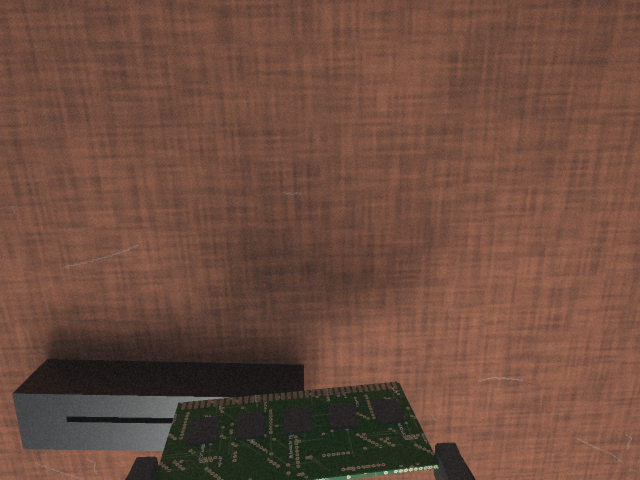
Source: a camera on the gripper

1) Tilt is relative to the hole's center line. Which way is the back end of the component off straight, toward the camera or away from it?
Toward the camera, by 2°.
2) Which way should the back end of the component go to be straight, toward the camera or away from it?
Away from the camera, by 2°.
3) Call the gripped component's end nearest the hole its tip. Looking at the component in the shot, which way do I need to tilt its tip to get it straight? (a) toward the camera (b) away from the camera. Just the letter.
a
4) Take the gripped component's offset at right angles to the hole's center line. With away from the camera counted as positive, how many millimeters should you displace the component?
23 mm
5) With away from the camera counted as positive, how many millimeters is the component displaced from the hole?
-23 mm
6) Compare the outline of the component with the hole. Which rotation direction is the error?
Counterclockwise
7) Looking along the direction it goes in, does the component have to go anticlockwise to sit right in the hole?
No
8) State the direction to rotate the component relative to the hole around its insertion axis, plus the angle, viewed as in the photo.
clockwise, 4°
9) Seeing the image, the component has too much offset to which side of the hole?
The right
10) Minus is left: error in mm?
36 mm
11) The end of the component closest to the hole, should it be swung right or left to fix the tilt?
It should be swung right.
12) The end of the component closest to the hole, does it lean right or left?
It leans left.
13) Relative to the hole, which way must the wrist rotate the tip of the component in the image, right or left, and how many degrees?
Right, 4 degrees
